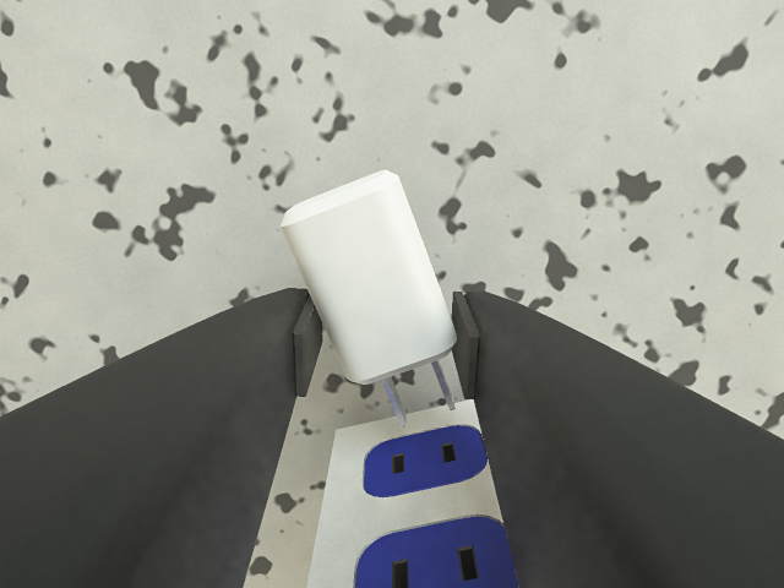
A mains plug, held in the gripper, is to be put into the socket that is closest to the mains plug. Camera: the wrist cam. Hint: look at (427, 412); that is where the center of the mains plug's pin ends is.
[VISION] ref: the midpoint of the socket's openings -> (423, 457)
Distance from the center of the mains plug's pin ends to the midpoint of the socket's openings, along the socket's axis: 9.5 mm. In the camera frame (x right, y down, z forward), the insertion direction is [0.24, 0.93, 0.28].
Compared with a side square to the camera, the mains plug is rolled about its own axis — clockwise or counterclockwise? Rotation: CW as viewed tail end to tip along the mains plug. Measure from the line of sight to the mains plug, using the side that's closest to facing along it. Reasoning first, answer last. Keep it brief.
Across its tip, its midline runs from (401, 421) to (454, 403)
Square to the camera, that would run from (401, 423) to (454, 401)
So it's rolled about 7° clockwise
Answer: Clockwise

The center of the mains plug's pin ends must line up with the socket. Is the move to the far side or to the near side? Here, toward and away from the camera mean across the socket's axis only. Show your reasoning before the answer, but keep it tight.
Tip at (427, 412), socket at (423, 457)
Gap along the axis ≈ 9.5 mm
Pushed straight in, it lands at (436, 445)
Its miss has a component of 8.8 px to the far side
Scale that way ≈ 2.26 px/mm
Offset = 8.8 / 2.26 = 3.9 mm
Answer: Near side

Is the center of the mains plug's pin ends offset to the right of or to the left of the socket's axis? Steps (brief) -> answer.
Tip at (427, 412), socket at (423, 457)
Gap along the axis ≈ 9.5 mm
Pushed straight in, it lands at (436, 445)
Its miss has a component of 15.9 px right
Scale that way ≈ 3.99 px/mm
Offset = 15.9 / 3.99 = 4.0 mm
Answer: Right

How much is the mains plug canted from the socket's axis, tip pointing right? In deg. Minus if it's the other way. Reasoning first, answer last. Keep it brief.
Tip at (427, 412)
50 mm back along its center line: (351, 226)
If it were straight, that would be at (377, 218)
The difference has a component of 26.6 px left
At about 4.46 px/mm, that's 26.6 / 4.46 = 6.0 mm
Its tail end leans asin(6.0 / 50) = 7° that way, so its tip points right
Answer: +7

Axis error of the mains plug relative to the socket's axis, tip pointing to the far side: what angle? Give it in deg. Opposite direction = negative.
-1

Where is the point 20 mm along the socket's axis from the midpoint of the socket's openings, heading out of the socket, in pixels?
(403, 386)

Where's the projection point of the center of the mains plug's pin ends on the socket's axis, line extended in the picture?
(414, 424)

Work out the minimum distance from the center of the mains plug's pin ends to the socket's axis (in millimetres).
5.6 mm
